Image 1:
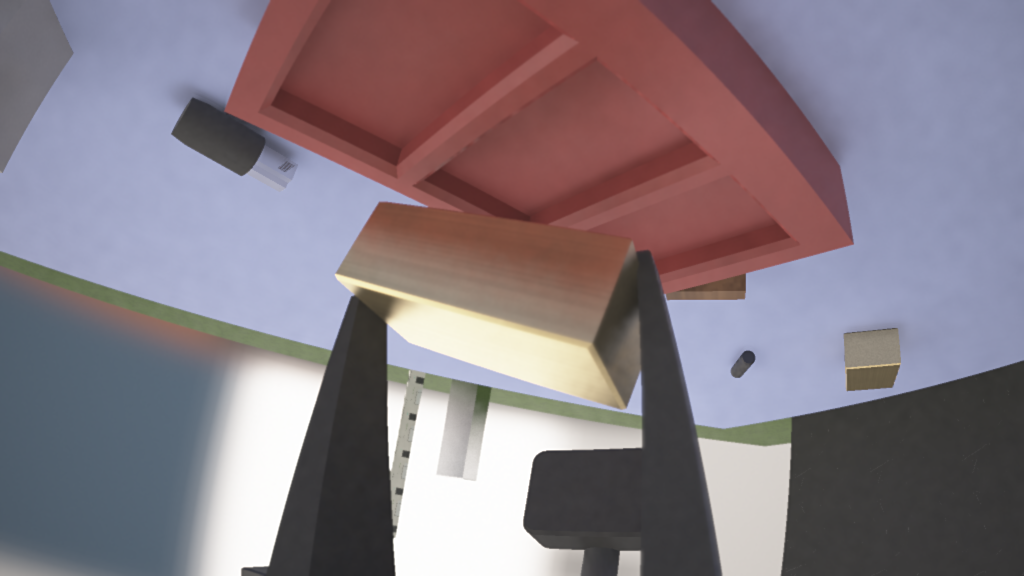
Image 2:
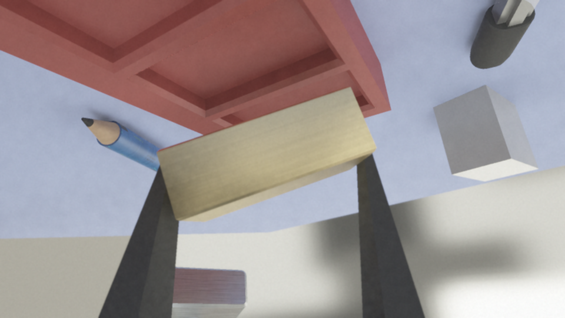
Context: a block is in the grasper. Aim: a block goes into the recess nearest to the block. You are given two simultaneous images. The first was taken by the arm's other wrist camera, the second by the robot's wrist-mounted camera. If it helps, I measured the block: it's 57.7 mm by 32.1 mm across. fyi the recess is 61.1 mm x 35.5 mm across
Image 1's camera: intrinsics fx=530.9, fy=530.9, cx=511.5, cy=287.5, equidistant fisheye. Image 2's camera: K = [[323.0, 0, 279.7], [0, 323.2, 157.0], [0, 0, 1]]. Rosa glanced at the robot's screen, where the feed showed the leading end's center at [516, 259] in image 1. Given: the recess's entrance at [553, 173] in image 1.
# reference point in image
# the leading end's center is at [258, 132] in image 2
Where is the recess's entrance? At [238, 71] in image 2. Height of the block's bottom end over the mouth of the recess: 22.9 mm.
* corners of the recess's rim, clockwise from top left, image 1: [422, 186], [596, 67], [708, 163], [526, 239]
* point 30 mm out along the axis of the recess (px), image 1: [537, 293]
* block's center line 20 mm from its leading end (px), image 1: [476, 342]
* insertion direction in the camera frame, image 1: [0.14, -0.92, 0.37]
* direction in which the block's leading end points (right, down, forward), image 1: [0.40, -0.84, 0.36]
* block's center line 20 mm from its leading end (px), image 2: [278, 189]
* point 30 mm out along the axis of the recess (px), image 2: [243, 152]
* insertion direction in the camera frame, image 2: [-0.10, -0.94, 0.31]
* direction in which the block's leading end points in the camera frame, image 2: [-0.34, -0.92, 0.19]
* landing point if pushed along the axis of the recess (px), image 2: [253, 72]
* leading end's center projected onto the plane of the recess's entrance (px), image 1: [530, 171]
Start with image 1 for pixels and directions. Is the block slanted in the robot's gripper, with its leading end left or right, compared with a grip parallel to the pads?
right
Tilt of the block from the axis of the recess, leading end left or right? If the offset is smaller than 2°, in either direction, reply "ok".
right
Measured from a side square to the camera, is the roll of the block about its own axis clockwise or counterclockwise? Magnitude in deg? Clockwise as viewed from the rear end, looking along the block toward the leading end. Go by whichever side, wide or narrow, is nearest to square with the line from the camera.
counterclockwise, 33°
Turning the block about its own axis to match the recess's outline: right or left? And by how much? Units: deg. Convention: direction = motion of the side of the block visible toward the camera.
left, 28°
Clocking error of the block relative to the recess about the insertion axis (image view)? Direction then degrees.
CW 28 deg
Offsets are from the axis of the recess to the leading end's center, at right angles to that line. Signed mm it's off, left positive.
5 mm
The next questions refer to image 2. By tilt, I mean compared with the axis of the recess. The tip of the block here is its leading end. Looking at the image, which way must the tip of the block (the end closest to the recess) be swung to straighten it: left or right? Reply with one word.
right
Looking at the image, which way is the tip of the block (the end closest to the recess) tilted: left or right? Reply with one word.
left
